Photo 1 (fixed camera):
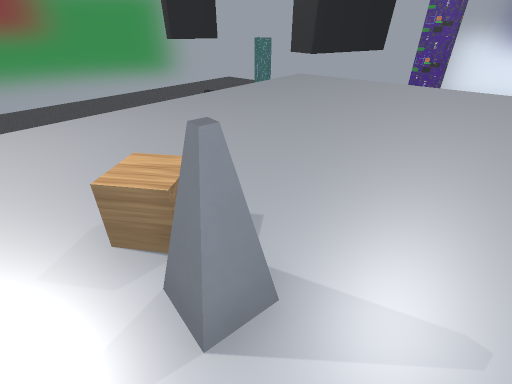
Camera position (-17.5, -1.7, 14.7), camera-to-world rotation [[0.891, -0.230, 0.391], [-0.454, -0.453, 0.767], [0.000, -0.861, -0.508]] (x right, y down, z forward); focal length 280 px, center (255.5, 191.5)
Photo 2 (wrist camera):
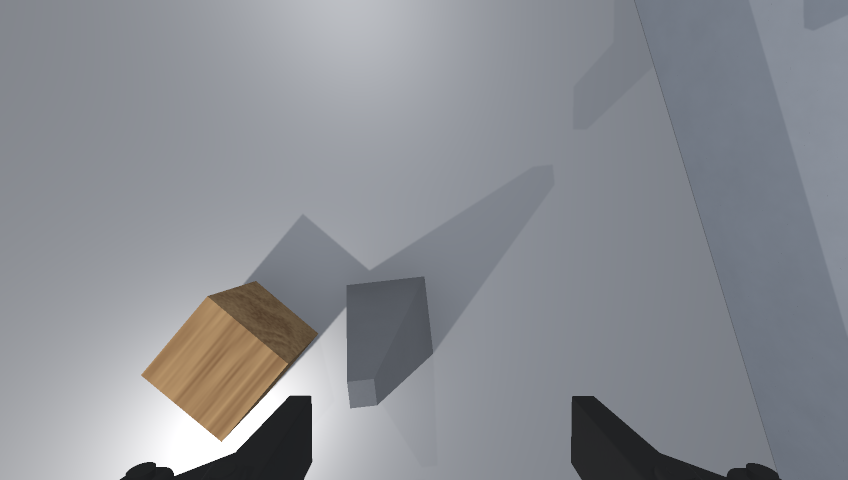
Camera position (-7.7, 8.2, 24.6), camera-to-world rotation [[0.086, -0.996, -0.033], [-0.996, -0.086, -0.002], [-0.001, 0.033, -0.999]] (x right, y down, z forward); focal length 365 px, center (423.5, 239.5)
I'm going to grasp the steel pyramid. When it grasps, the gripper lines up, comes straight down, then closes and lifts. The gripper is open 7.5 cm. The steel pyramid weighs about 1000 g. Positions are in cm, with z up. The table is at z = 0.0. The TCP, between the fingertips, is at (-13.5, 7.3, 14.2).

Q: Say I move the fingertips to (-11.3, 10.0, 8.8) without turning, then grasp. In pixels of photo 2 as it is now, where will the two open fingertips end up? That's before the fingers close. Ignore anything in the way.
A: (290, 307) and (462, 307)

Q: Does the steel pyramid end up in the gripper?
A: No.
